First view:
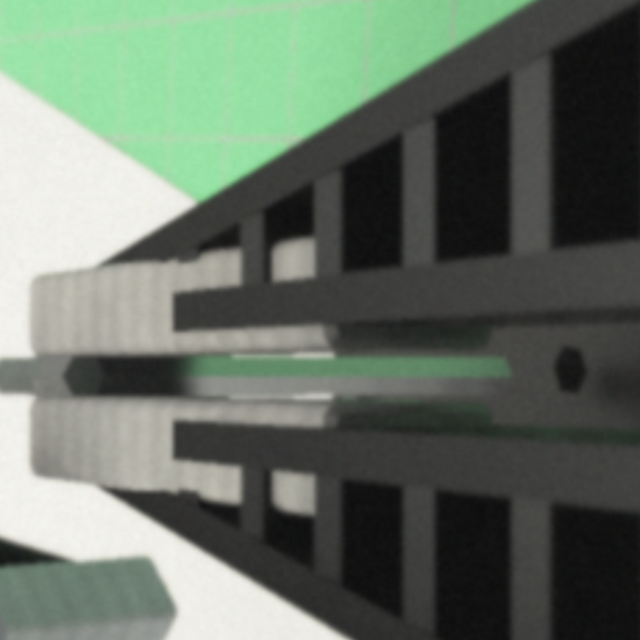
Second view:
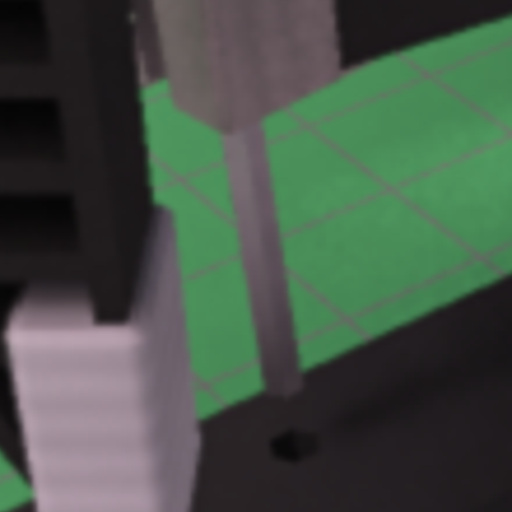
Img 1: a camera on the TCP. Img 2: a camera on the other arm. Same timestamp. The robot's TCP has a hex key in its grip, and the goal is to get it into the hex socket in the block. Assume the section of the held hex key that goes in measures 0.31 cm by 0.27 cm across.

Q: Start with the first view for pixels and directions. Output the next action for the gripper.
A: Roll the hex key 7 degrees clockwise, as seen from its back end. Then guide it straight in.
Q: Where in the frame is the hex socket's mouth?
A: (570, 369)
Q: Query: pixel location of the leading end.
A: (500, 376)
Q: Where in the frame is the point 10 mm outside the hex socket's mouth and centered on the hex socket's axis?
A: (455, 373)
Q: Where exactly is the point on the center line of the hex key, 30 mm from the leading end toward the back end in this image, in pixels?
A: (126, 376)
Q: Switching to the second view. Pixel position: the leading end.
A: (283, 386)
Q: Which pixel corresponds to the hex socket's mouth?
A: (294, 445)
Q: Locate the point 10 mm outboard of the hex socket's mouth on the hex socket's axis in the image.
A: (278, 332)
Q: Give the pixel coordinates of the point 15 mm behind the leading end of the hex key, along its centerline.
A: (253, 201)
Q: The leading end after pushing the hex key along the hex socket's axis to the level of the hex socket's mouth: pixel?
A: (293, 450)
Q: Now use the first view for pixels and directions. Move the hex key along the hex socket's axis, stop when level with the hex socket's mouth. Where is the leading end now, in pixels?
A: (566, 374)
